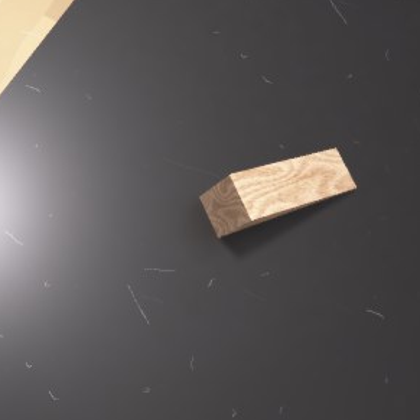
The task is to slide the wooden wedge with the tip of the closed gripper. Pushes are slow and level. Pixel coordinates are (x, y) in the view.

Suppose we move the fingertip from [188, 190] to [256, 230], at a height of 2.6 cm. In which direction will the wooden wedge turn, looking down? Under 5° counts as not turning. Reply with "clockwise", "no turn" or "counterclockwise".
counterclockwise
